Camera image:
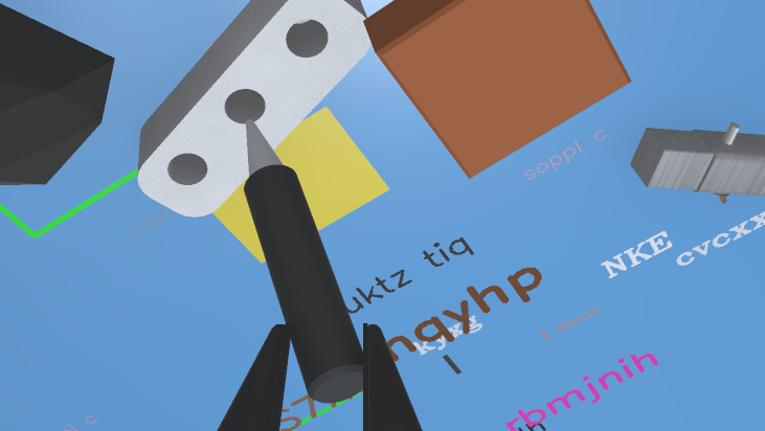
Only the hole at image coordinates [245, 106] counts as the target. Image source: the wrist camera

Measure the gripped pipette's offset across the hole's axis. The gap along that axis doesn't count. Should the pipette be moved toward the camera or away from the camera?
away from the camera
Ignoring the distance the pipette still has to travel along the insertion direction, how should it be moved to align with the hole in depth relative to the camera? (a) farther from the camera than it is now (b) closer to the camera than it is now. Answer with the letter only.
a
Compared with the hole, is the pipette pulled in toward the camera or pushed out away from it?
Pulled in
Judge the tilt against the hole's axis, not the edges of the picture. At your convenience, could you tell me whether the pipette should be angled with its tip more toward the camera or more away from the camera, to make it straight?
Away
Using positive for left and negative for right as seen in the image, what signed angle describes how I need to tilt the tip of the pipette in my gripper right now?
-8°
